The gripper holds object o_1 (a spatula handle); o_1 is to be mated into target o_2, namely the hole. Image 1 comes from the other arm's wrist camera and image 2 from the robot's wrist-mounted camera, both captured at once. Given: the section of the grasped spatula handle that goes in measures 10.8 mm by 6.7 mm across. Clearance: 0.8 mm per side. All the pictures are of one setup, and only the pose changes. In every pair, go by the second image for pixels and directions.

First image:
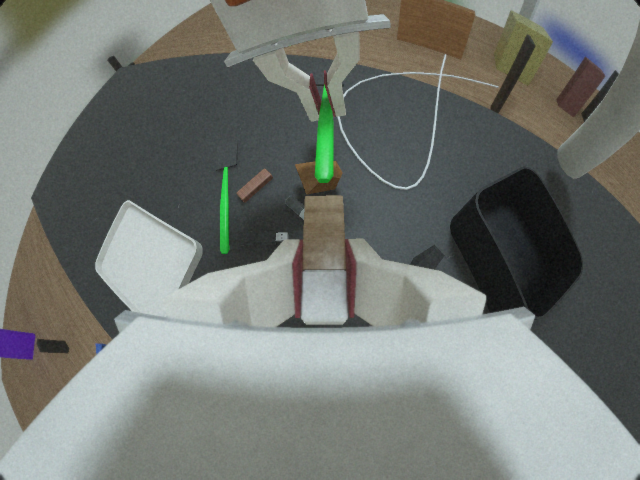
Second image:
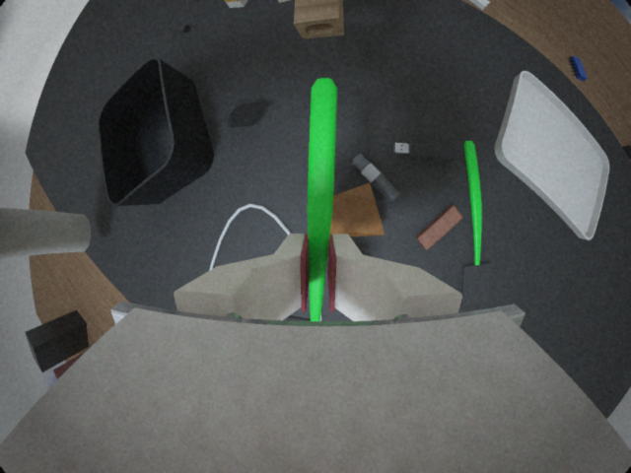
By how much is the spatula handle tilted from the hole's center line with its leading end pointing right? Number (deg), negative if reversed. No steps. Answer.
2
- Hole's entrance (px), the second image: (319, 29)

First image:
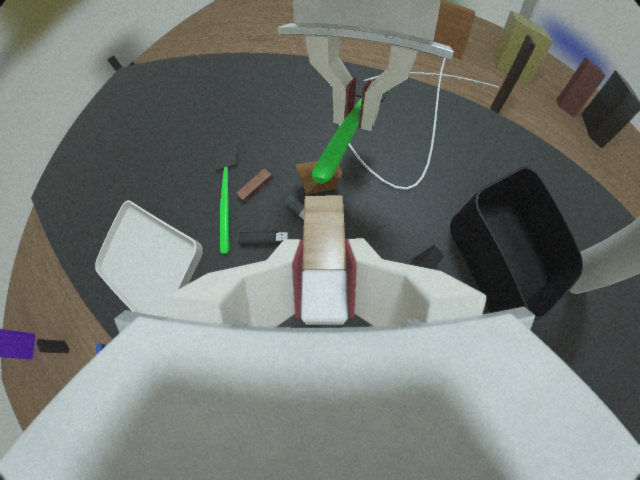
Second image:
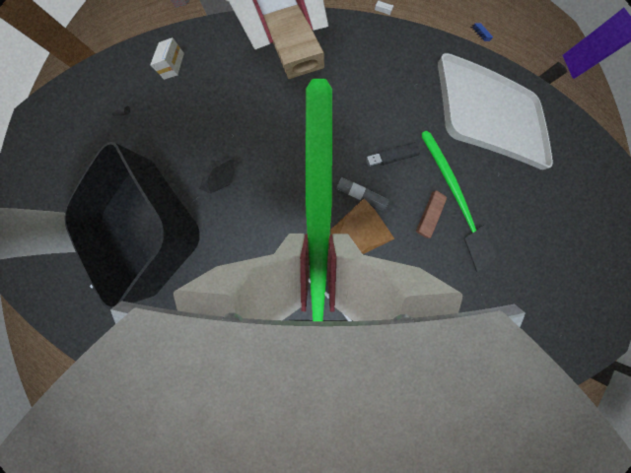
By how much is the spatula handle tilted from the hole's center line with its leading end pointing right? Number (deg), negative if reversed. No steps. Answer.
21
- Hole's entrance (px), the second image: (305, 66)

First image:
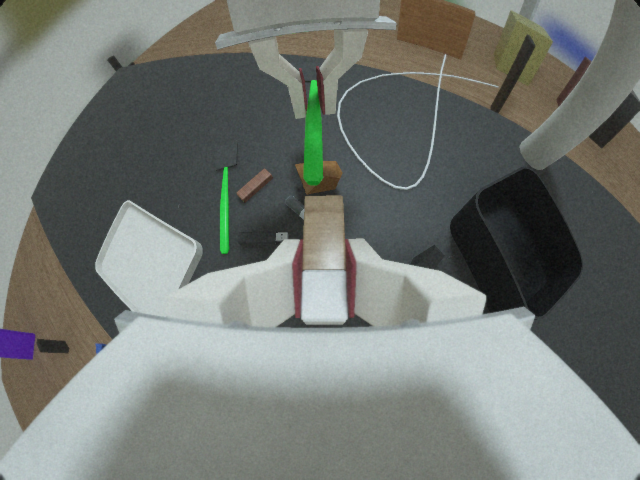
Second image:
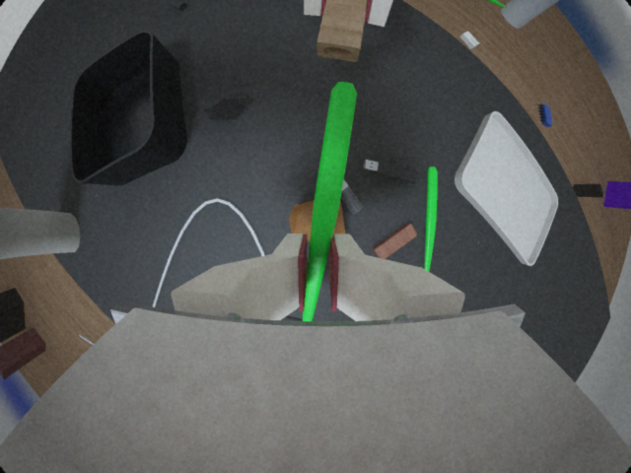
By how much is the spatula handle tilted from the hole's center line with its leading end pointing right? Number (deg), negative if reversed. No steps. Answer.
-1
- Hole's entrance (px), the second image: (337, 52)

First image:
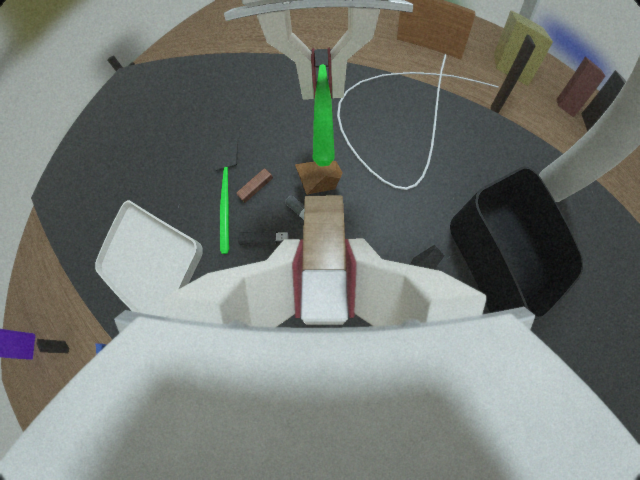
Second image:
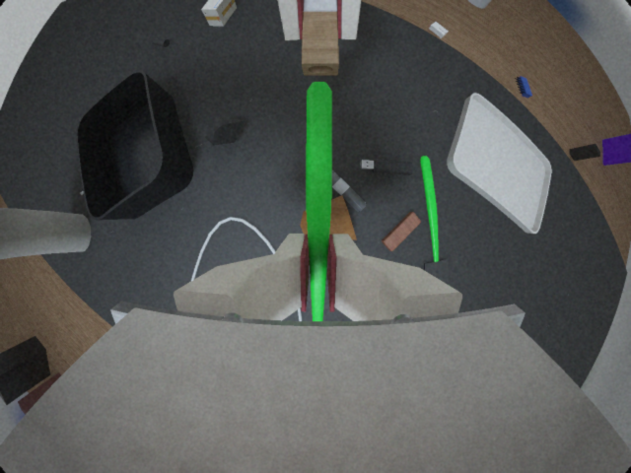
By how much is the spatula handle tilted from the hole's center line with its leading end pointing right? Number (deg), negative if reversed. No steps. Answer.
0
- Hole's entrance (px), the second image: (320, 69)
